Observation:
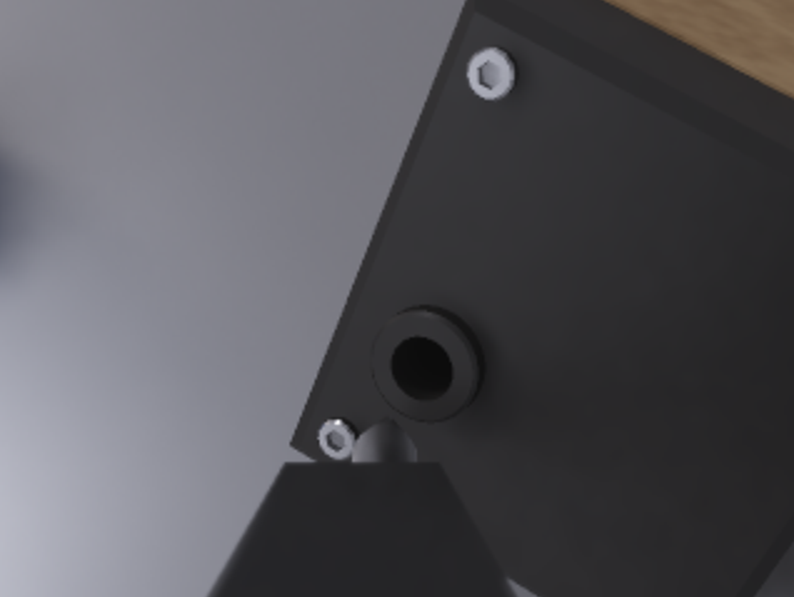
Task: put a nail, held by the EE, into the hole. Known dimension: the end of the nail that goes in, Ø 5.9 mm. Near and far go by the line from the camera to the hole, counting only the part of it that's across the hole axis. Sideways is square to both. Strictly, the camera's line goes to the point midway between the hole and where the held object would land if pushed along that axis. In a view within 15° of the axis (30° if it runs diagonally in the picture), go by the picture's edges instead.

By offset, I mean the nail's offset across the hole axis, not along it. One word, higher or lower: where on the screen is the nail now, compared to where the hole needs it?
lower

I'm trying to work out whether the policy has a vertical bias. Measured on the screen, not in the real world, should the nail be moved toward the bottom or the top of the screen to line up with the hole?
Top

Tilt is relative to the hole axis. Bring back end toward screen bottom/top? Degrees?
Toward screen top, 15°

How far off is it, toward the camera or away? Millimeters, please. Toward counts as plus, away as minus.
-5.4 mm

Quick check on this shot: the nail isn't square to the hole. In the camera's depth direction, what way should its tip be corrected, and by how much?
Toward the camera, 16°

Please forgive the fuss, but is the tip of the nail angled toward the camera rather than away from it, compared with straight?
No

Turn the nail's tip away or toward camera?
toward
